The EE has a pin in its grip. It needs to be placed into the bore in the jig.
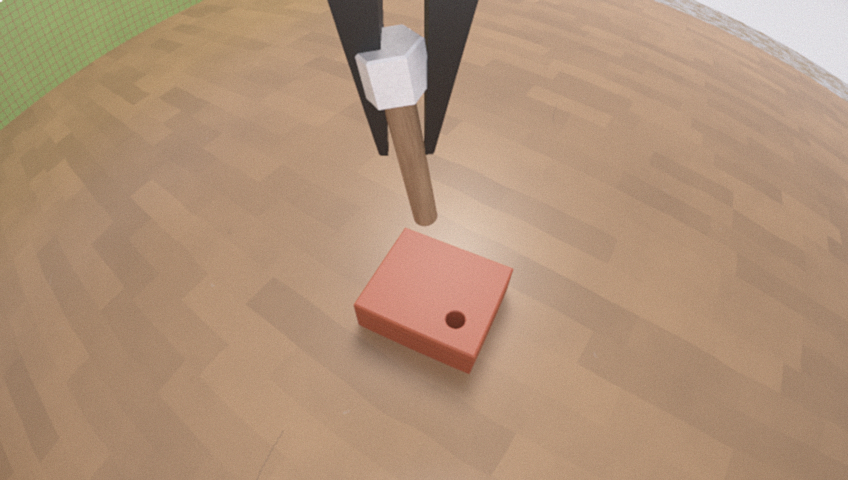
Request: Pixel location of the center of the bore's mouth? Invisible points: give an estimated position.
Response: (455, 319)
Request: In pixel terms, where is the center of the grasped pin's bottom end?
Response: (425, 217)
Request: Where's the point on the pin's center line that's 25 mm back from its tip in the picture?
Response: (412, 159)
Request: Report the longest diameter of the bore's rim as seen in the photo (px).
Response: 20 px
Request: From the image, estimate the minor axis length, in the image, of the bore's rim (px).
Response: 17 px
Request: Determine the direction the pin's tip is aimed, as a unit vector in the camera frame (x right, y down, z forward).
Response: [0.13, 0.51, 0.85]
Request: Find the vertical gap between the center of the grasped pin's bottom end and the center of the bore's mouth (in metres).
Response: 0.0463 m
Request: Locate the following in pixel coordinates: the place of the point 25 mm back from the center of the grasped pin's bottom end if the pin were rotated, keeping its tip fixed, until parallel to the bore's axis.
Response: (427, 148)
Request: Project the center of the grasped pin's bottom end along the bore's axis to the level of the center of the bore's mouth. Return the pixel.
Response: (424, 300)
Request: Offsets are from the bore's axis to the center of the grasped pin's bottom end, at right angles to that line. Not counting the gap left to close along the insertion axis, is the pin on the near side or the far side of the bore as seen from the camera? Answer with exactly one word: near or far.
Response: far
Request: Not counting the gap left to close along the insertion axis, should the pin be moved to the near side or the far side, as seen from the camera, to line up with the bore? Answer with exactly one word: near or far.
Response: near
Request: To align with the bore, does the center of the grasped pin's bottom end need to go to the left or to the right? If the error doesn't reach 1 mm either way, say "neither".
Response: right
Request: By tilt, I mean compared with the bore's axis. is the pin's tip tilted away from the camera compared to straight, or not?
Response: yes
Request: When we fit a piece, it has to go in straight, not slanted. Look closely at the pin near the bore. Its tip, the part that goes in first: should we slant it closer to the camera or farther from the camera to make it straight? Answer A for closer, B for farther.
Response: A
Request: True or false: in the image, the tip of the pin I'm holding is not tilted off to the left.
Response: True
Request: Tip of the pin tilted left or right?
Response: Right
